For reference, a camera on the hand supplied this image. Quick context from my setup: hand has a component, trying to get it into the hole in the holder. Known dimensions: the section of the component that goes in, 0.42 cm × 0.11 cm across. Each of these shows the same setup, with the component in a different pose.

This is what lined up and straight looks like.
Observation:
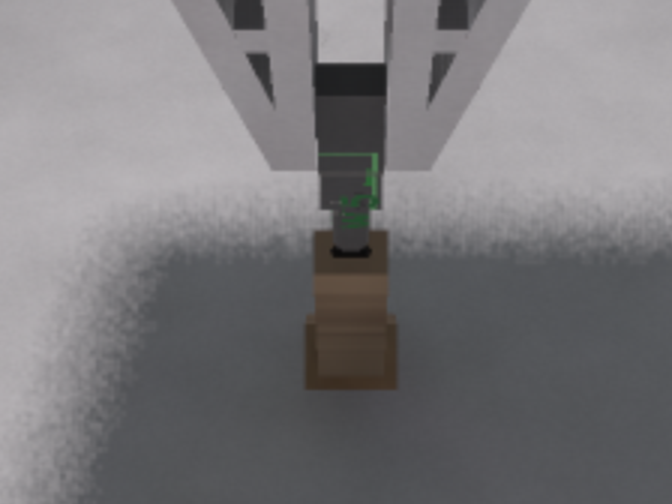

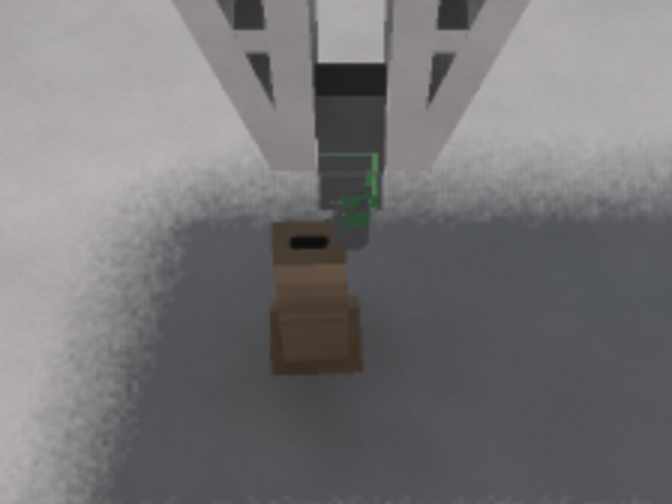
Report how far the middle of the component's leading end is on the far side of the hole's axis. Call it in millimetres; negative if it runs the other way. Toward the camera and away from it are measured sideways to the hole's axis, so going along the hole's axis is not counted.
-2.4
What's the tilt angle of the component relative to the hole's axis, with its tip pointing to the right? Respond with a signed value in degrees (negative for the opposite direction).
-0.2
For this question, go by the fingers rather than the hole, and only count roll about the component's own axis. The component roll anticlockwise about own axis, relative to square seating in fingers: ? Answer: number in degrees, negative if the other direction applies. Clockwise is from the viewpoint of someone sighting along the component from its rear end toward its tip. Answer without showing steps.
0.0
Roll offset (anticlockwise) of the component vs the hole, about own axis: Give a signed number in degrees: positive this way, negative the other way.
-2.4
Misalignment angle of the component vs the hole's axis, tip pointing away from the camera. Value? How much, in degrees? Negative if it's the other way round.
-1.4
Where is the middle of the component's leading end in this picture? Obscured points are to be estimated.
x=350, y=249
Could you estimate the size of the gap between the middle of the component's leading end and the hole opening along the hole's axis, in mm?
3.3 mm
